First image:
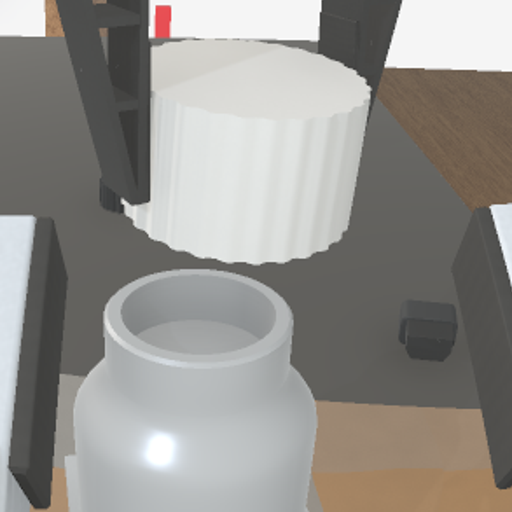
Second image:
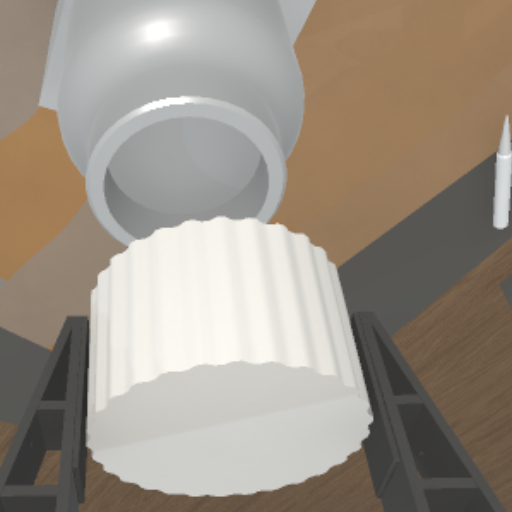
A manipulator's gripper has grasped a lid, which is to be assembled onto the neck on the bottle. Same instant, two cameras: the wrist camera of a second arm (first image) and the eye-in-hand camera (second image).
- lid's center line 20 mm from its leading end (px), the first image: [245, 119]
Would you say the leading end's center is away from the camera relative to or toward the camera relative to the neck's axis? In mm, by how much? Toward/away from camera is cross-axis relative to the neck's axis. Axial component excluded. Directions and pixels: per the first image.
2.9 mm toward
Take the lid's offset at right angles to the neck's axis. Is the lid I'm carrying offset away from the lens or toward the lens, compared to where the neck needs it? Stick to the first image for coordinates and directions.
It's offset toward the lens.
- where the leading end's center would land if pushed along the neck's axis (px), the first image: [230, 319]
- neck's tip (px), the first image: [198, 311]
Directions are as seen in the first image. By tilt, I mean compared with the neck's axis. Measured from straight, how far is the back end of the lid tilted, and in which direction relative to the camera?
4°, toward the camera
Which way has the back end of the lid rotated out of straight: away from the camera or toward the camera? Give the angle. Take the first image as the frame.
Toward the camera, 4°
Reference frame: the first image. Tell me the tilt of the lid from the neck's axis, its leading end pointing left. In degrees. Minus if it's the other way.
3
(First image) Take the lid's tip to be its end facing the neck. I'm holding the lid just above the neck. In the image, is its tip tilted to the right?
No
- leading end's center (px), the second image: [214, 305]
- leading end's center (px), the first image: [235, 203]
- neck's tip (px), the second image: [186, 189]
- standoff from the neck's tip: 29.7 mm
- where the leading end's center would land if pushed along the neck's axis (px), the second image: [205, 212]
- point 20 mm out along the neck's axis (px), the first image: [201, 236]
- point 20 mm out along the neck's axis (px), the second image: [190, 249]
